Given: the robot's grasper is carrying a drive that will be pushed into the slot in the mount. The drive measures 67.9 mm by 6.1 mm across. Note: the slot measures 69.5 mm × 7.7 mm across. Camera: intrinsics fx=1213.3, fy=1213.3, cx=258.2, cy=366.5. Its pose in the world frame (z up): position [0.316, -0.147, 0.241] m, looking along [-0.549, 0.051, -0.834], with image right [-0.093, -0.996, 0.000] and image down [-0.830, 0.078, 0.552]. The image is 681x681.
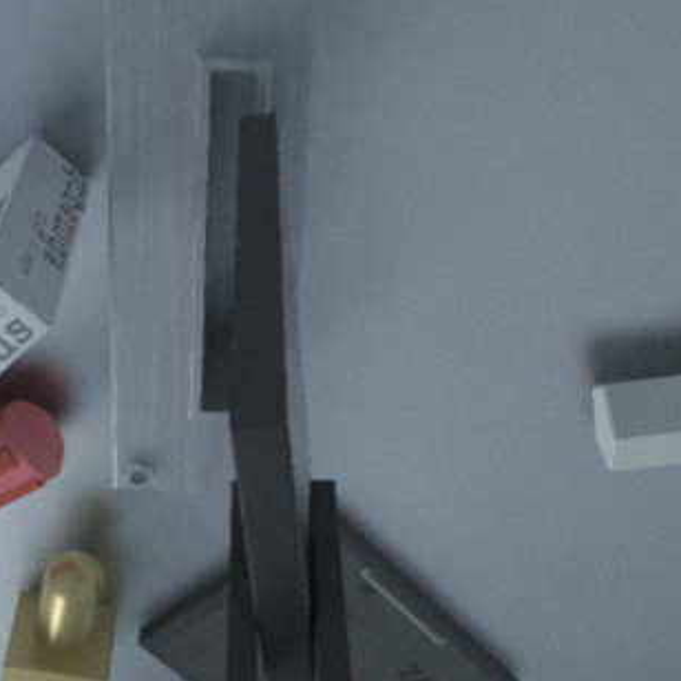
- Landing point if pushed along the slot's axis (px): x=277, y=278
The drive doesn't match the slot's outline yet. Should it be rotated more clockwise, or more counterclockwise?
It should be rotated more clockwise.
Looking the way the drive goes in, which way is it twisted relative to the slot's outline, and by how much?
Counterclockwise, 9°
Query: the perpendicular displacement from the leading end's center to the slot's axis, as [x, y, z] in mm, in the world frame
[5.3, 8.8, 0.0]
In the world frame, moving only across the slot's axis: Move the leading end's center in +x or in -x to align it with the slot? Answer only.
+x
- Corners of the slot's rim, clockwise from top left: x=210, y=69, x=257, y=72, x=239, y=413, x=200, y=411
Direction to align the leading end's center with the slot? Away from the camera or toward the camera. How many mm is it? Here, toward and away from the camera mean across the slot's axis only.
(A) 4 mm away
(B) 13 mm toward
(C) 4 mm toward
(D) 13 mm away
C
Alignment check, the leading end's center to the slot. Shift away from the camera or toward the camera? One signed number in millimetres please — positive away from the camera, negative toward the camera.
-4
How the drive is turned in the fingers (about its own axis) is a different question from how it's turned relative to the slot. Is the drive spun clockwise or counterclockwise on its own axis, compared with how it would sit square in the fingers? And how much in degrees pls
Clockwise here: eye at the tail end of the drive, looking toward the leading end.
6° counterclockwise
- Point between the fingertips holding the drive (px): x=282, y=505
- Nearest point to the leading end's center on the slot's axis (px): x=225, y=270
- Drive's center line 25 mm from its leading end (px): x=279, y=369
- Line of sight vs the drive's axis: 30°
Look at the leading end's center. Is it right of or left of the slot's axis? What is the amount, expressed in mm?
9 mm right
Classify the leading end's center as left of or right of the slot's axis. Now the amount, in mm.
9 mm right
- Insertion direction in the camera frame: [0.00, -0.55, 0.83]
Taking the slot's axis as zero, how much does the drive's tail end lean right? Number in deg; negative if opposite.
0
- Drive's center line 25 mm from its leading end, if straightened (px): x=279, y=369
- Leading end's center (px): x=277, y=292
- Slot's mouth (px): x=226, y=256
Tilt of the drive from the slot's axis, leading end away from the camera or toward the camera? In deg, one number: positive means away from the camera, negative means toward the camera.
0
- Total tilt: 0°
